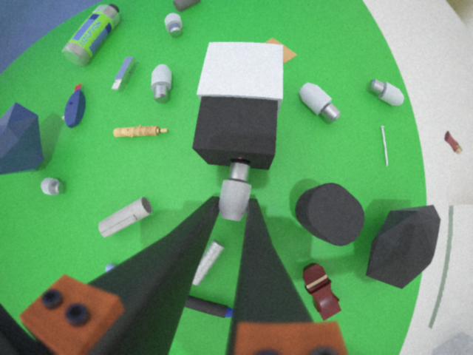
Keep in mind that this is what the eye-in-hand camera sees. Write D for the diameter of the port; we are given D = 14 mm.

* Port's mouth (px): (240, 161)
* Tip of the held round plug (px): (240, 162)
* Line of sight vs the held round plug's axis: 77°
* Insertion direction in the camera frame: [0.11, -0.99, 0.13]

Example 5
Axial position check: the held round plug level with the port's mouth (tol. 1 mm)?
Yes
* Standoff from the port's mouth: 0 mm
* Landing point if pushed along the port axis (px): (241, 161)

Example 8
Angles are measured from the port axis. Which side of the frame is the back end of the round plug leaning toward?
Left

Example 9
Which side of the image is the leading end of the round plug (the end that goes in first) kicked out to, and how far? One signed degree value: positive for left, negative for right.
-4°

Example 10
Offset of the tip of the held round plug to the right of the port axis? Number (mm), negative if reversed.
0

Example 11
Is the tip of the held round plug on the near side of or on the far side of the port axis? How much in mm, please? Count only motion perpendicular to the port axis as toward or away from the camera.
Hard to tell from this view: somewhere between 4 mm to the near side and 8 mm to the far side. A closer look or another angle would help.

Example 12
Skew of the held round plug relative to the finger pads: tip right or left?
Right
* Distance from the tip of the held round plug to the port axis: 2 mm
